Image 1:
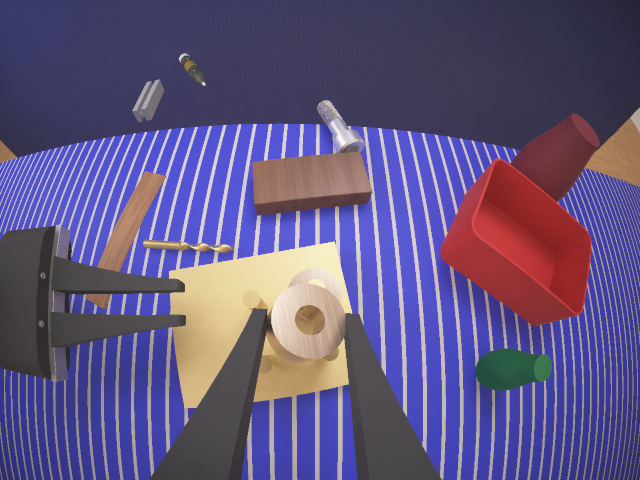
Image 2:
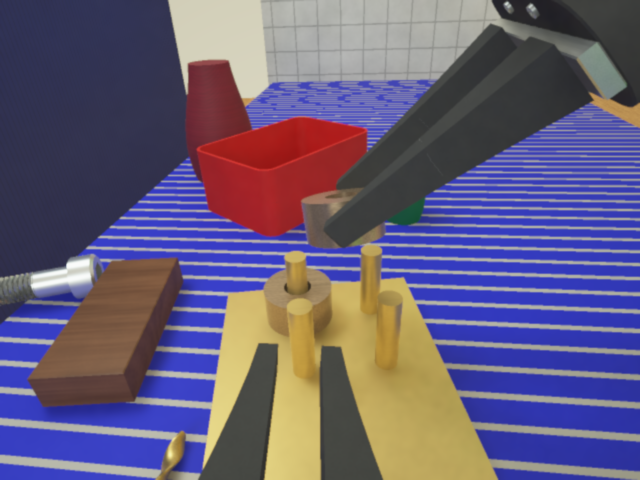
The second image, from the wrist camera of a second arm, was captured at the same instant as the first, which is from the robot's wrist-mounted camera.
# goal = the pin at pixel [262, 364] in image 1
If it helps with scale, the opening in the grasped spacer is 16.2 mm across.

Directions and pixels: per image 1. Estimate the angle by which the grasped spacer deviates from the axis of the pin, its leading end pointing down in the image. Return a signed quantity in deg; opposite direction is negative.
8

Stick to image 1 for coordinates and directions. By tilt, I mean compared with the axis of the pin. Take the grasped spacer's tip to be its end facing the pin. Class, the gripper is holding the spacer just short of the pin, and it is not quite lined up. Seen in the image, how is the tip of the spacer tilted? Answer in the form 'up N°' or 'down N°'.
down 8°
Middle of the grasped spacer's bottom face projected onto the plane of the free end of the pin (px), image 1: x=300, y=331
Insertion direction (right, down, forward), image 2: [0.04, 0.86, 0.51]
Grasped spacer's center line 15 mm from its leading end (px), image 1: x=306, y=322
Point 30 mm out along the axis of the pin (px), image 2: x=393, y=244
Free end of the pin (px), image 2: x=390, y=298
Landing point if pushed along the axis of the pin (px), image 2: x=346, y=268
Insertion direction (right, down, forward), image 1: [-0.05, 0.38, 0.92]
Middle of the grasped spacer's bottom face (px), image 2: x=346, y=236
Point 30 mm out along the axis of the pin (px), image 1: x=254, y=366

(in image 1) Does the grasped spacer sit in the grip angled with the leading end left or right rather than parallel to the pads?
Left

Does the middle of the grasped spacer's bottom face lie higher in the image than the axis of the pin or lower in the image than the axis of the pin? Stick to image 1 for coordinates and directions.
Higher

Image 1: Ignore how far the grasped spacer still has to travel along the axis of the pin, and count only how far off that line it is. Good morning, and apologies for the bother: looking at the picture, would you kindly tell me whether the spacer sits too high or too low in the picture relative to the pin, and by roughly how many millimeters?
Too high, by 22.3 mm
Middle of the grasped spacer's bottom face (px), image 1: x=299, y=328

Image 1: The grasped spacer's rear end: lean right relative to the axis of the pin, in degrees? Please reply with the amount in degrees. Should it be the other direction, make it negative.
15

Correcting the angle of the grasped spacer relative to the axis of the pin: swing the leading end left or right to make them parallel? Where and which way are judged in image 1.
Right
